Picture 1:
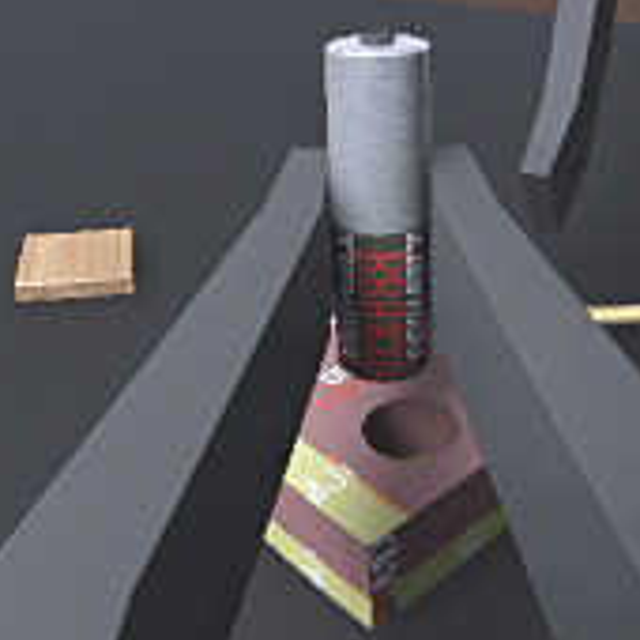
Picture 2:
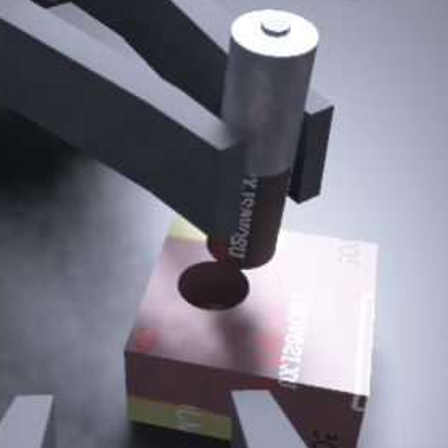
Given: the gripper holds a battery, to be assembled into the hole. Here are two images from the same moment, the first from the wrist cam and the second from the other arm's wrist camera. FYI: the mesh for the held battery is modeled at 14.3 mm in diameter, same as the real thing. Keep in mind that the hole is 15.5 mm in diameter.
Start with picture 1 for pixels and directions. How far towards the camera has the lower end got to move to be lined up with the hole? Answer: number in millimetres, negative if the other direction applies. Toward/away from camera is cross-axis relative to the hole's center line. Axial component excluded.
3

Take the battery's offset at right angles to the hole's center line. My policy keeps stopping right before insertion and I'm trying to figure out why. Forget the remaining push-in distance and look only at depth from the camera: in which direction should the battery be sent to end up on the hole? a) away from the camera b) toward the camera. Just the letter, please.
b

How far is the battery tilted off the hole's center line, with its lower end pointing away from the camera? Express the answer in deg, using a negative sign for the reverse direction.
-5.6

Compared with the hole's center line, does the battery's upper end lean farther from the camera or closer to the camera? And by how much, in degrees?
Farther, 5.6 degrees
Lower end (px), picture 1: [383, 359]
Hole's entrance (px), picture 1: [411, 427]
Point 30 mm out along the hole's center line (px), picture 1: [410, 273]
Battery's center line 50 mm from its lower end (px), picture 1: [377, 43]
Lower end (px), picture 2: [240, 245]
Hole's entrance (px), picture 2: [213, 285]
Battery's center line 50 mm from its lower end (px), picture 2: [275, 31]
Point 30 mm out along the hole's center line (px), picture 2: [218, 171]
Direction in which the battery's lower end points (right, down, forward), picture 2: [-0.03, 0.73, 0.69]
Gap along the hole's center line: 12 mm
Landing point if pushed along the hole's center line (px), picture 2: [237, 287]
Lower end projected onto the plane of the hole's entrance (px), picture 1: [385, 414]

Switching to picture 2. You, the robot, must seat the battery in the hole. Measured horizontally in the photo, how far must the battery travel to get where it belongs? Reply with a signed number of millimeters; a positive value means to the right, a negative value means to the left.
-5 mm

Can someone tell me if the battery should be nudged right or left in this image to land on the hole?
It should be nudged left.
